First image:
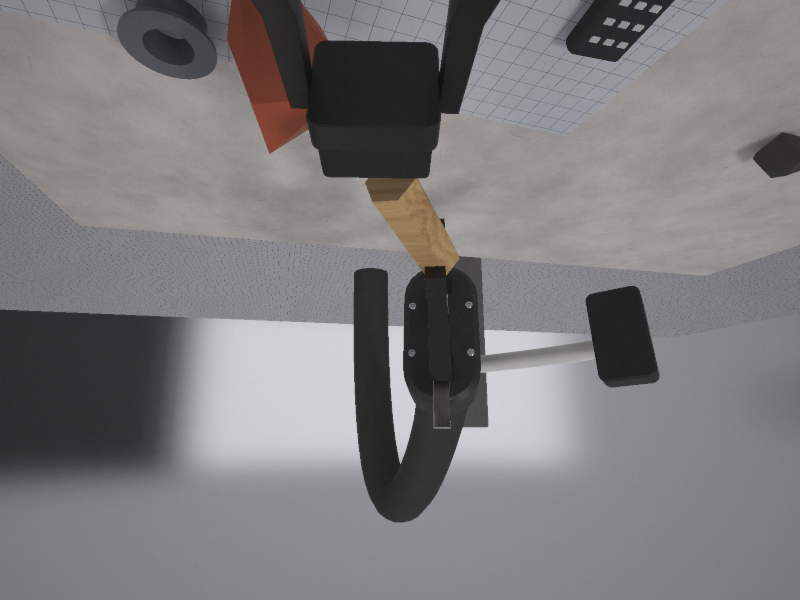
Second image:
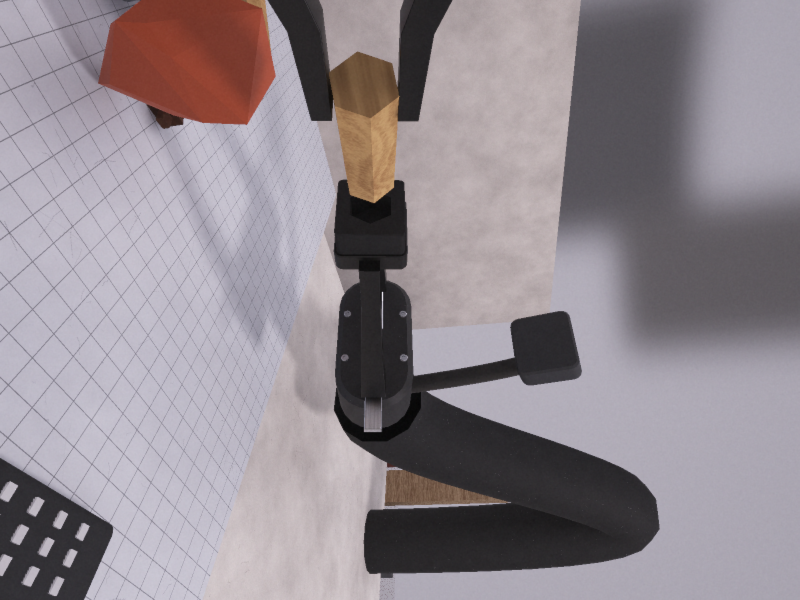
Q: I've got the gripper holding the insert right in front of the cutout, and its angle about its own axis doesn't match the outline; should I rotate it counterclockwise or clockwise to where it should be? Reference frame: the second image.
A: Rotate it 11° clockwise.

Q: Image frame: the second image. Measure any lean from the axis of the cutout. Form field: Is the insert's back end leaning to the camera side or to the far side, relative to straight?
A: The back end leans 22° to the camera side.

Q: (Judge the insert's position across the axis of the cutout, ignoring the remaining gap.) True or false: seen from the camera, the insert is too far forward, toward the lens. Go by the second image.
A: True

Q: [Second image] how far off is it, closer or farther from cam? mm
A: closer, 4.1 mm
